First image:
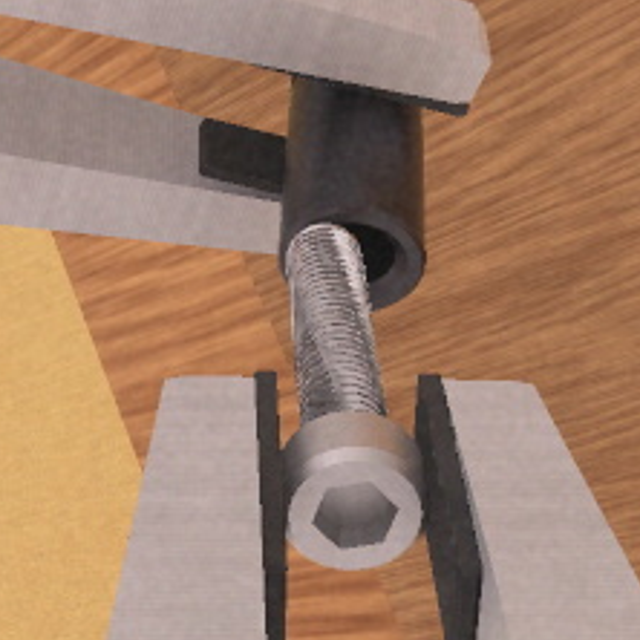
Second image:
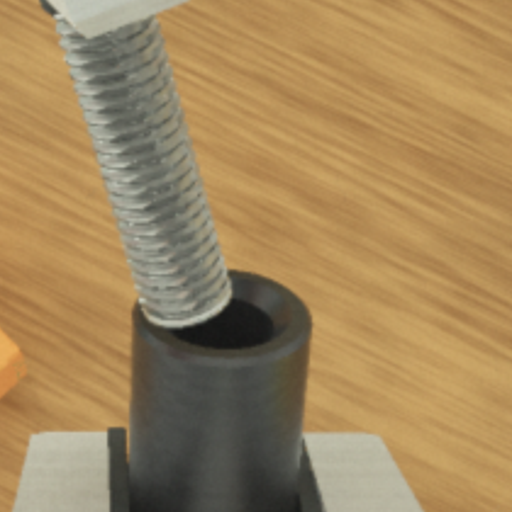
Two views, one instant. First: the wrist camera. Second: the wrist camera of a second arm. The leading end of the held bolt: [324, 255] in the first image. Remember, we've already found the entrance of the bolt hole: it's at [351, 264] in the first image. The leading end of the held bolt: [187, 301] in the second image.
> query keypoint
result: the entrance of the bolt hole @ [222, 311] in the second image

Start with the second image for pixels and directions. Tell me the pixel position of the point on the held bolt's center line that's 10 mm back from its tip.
[148, 167]
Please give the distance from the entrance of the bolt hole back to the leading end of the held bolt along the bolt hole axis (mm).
3
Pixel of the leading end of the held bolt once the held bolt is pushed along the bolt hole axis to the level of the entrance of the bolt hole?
[186, 337]
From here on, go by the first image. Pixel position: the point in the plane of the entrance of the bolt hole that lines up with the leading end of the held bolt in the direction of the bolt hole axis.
[325, 231]
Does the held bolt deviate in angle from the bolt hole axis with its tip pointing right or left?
left
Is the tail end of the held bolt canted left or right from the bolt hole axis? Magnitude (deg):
5° right
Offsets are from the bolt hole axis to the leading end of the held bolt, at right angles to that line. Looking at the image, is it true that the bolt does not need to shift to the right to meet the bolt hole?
No
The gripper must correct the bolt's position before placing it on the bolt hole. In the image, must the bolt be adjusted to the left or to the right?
To the right
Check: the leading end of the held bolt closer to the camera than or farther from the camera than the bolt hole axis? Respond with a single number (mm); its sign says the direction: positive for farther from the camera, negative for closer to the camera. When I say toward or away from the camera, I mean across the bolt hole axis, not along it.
-3
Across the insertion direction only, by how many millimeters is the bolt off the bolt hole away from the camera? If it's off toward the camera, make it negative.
-3 mm
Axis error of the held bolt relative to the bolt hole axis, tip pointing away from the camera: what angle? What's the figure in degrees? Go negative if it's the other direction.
15
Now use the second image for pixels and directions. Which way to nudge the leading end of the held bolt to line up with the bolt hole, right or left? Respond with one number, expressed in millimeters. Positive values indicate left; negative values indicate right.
-2
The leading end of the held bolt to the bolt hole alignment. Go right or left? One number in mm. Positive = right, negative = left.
2
